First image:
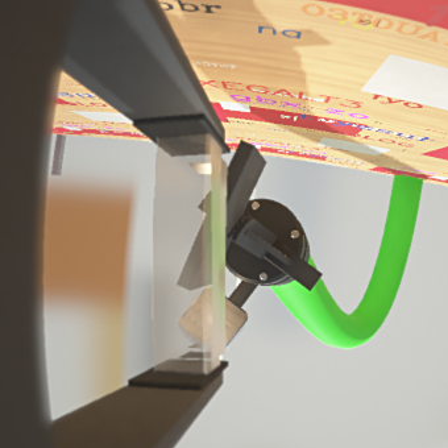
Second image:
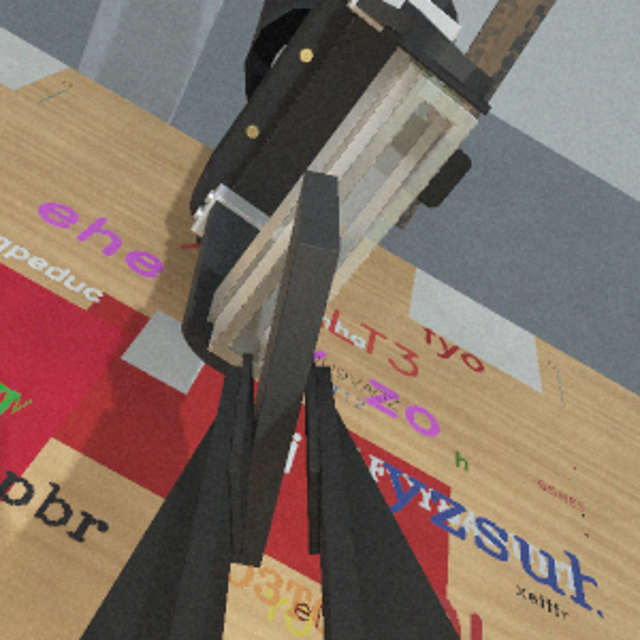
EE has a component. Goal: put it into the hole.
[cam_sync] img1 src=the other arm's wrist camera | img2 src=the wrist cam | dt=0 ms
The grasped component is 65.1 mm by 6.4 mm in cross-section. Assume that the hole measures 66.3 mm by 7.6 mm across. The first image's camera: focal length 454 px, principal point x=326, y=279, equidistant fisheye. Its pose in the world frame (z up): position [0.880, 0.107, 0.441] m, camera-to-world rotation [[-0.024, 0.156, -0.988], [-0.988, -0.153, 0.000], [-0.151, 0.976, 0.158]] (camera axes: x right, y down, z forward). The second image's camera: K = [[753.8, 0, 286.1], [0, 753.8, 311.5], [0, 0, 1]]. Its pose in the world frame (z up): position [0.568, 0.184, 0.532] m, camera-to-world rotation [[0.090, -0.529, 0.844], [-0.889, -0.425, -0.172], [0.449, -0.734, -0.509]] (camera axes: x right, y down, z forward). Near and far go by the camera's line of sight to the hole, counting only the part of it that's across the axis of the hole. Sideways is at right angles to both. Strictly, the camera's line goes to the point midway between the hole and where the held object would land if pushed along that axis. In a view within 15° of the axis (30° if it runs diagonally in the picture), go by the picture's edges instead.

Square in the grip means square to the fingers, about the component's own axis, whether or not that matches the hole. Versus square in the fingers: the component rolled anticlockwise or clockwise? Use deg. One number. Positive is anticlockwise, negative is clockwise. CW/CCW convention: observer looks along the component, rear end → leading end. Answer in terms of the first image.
-12
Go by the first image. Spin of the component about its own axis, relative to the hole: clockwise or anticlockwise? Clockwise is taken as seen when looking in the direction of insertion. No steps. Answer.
Anticlockwise
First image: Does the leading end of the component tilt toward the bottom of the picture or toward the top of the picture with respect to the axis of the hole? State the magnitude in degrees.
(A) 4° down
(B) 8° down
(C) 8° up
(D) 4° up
A
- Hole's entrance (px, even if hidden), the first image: x=206, y=257
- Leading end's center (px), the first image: x=213, y=214
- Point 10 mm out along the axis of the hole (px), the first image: x=213, y=258
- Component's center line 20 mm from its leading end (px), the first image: x=225, y=218
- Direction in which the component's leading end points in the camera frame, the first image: [0.00, 0.06, -1.00]
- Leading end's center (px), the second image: x=287, y=320
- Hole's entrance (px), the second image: x=334, y=243
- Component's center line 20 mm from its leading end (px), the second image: x=282, y=370
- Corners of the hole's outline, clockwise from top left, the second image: x=423, y=101, x=453, y=125, x=258, y=365, x=230, y=347
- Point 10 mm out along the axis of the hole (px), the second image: x=336, y=260
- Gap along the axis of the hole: 7 mm
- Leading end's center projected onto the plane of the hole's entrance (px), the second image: x=288, y=308
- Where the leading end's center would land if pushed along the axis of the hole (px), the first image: x=209, y=212
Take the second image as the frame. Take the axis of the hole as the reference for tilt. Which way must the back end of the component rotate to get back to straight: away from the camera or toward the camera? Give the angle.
Toward the camera, 3°
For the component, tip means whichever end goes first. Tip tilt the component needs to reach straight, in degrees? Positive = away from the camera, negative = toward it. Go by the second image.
+3°
